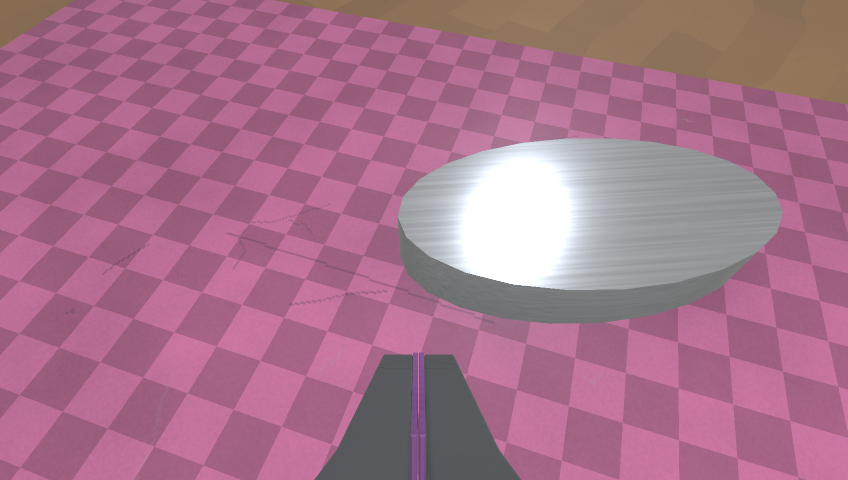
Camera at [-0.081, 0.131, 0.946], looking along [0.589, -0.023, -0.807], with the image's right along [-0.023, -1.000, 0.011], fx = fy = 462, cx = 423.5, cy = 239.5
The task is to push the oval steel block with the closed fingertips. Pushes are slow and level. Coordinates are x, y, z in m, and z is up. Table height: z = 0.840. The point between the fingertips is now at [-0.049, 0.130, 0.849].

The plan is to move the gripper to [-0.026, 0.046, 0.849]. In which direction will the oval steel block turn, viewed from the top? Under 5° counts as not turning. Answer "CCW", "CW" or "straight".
straight
